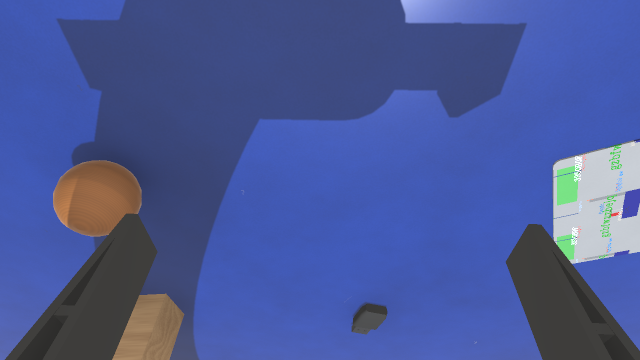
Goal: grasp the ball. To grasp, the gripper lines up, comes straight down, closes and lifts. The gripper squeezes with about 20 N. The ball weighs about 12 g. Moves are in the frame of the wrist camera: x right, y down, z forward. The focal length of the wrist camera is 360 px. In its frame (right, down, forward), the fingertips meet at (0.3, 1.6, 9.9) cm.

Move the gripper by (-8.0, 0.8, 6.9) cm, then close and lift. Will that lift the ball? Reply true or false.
false

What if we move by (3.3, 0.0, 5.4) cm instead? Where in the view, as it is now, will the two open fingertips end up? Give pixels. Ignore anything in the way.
(284, 215) and (524, 221)

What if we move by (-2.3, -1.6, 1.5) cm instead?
(97, 175) and (414, 183)
